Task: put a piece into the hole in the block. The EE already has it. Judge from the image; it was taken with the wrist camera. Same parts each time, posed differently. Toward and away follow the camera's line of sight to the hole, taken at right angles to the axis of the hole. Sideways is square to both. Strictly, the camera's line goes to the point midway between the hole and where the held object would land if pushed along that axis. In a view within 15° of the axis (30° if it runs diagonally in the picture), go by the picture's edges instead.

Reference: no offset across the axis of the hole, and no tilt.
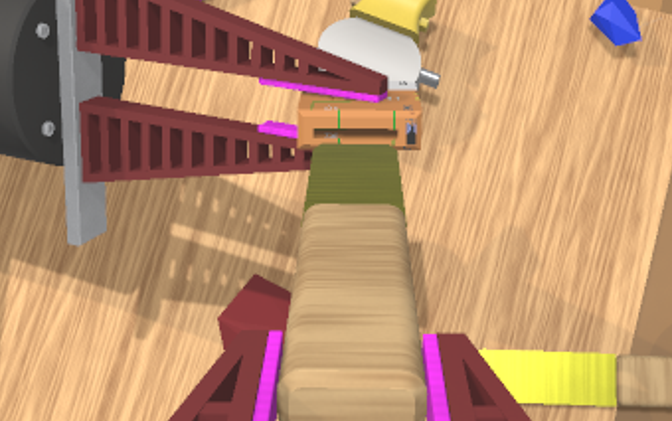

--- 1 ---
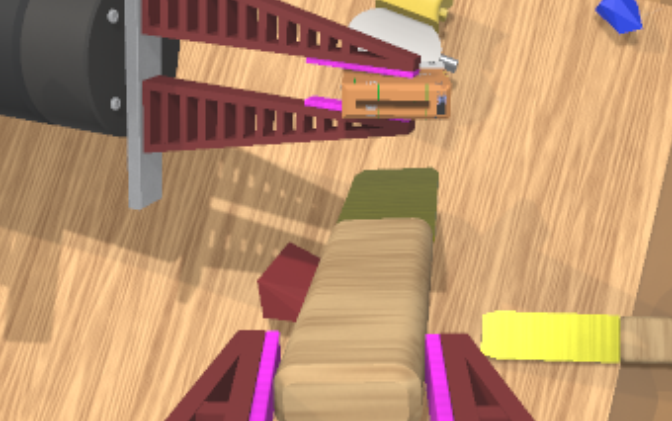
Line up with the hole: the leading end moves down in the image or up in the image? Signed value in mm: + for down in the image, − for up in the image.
-5.2
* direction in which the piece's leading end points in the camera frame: [0.11, -0.31, 0.94]

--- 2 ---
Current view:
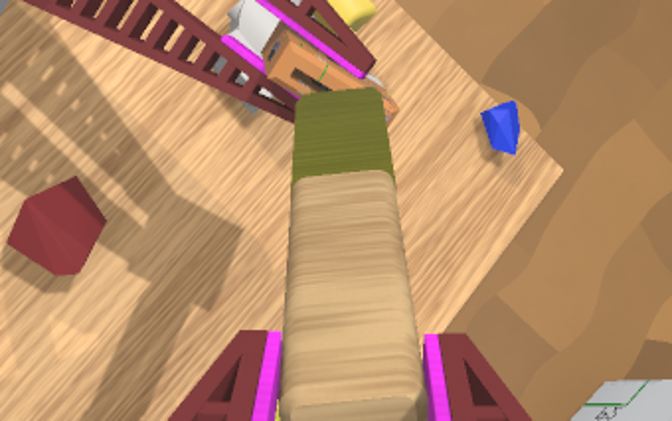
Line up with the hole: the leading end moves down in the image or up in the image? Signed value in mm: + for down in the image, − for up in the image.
1.3
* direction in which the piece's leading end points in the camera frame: [-0.01, -0.47, 0.88]

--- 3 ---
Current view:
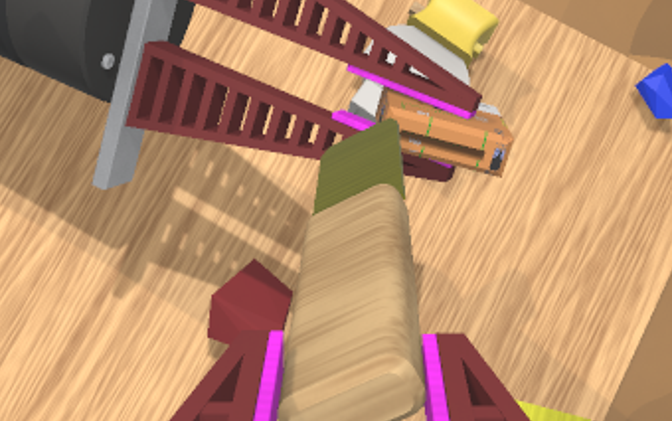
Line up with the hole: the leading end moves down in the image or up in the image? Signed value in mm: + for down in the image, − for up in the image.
3.6
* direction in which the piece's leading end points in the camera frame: [0.03, -0.39, 0.92]

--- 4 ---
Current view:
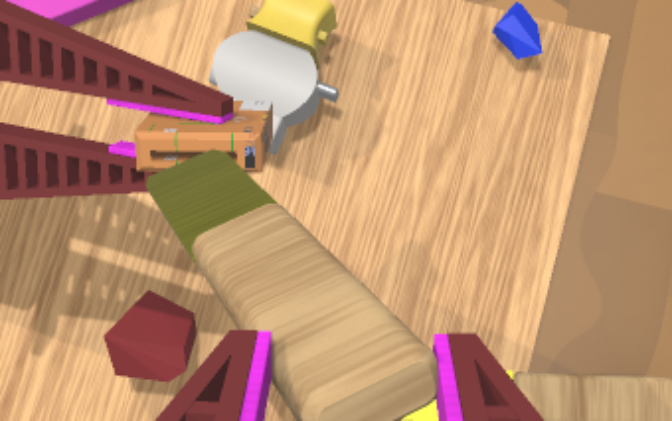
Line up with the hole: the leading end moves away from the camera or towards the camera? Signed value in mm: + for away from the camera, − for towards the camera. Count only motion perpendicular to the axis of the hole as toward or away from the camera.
0.6
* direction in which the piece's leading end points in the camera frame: [-0.34, -0.32, 0.89]

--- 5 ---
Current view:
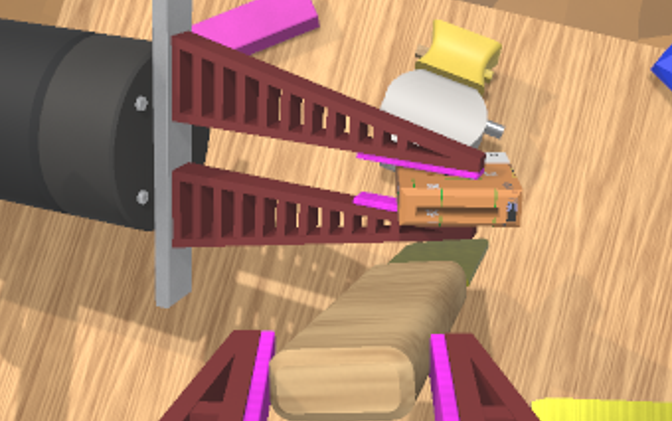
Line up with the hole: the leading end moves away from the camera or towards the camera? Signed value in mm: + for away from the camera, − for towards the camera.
-2.3
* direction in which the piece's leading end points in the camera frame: [0.22, -0.15, 0.96]

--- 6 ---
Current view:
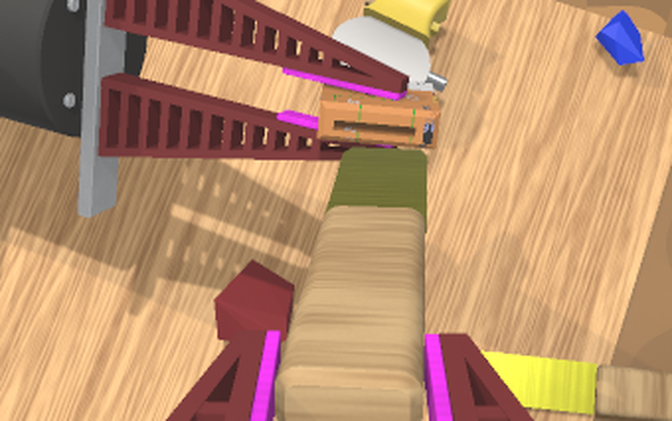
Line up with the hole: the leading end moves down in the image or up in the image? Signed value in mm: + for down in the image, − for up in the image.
-0.1
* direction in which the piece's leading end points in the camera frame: [0.09, -0.35, 0.93]

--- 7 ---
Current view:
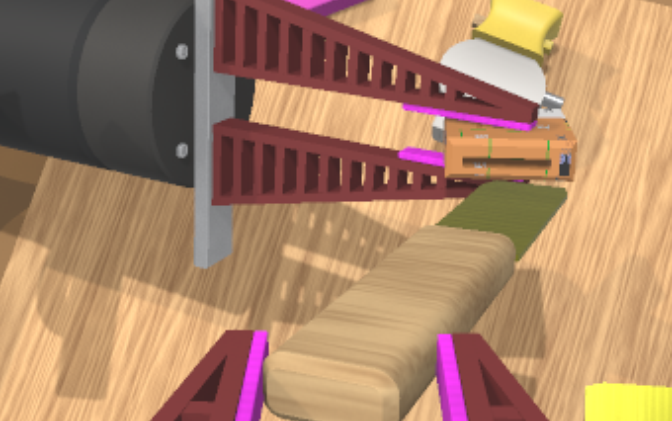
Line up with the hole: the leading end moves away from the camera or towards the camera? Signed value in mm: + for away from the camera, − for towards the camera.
-5.5
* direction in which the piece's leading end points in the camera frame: [0.38, -0.27, 0.88]
